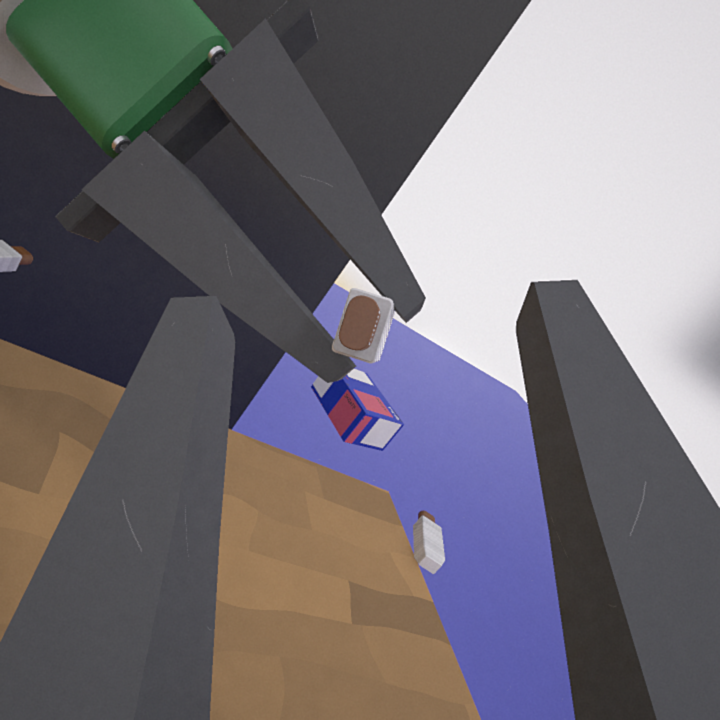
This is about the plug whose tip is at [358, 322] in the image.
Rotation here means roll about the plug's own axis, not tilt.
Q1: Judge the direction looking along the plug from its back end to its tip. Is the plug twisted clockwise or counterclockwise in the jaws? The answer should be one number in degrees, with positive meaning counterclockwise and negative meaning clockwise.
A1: -31.4
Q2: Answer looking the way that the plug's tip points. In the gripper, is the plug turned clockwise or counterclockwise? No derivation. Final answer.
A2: Clockwise
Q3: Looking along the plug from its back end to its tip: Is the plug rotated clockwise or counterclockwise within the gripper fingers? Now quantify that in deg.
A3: Clockwise, 31.4°
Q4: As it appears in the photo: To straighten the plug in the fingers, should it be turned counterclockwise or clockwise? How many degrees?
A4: Clockwise, 31.4°
